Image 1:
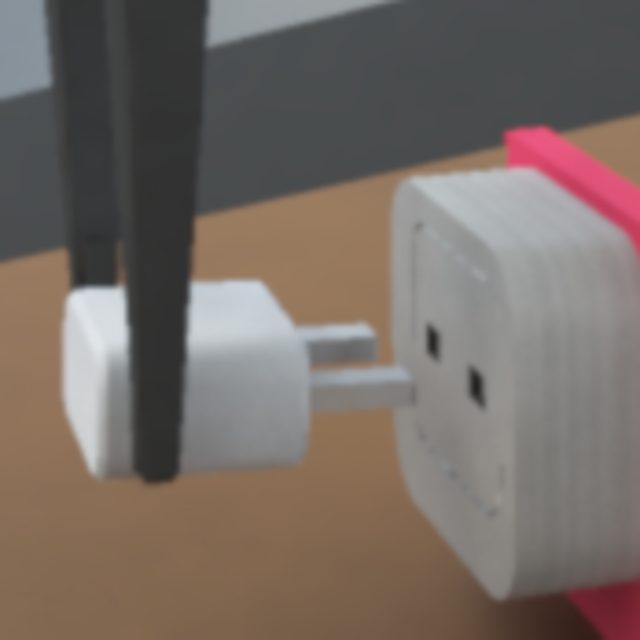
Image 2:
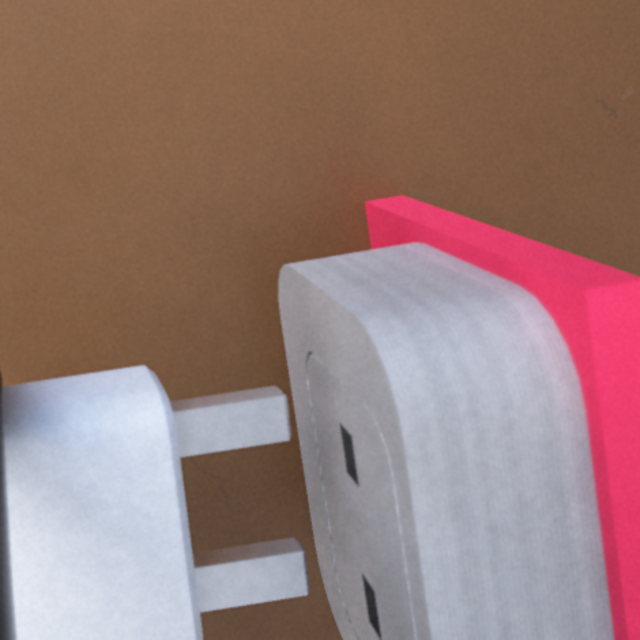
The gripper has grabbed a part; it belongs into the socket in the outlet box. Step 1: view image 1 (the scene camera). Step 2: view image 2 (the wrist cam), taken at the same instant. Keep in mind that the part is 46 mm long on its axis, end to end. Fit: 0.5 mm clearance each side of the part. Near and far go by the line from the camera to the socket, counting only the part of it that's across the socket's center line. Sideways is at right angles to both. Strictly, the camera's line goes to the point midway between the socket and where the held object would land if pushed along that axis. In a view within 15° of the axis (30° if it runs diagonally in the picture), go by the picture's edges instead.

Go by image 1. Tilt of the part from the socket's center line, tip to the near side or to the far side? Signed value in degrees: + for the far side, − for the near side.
-1
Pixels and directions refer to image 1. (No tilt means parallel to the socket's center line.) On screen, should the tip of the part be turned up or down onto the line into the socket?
up
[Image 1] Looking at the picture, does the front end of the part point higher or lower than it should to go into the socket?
lower
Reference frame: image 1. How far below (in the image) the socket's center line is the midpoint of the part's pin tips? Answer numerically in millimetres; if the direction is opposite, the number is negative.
-1.2
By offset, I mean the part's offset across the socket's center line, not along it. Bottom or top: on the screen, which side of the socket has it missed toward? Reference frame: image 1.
top
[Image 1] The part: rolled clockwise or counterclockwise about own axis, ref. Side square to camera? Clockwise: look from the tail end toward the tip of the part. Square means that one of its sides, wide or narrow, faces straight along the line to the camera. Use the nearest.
Clockwise
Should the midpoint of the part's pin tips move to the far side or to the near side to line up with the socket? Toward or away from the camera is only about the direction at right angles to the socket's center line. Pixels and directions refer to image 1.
Near side
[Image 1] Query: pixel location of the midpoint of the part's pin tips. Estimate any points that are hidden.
(391, 363)
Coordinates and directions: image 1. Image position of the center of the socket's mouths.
(454, 364)
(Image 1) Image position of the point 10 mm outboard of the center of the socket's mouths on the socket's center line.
(389, 372)
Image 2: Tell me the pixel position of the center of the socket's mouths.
(360, 531)
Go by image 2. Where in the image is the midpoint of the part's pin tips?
(294, 489)
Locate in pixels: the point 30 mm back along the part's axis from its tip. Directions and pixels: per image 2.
(79, 522)
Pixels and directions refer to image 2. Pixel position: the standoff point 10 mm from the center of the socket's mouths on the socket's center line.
(288, 543)
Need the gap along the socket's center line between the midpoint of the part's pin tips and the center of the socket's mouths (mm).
7.8 mm
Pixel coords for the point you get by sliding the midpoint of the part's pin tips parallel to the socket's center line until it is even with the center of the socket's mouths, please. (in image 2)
(350, 479)
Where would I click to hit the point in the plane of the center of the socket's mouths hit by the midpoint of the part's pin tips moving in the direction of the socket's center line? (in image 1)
(440, 357)
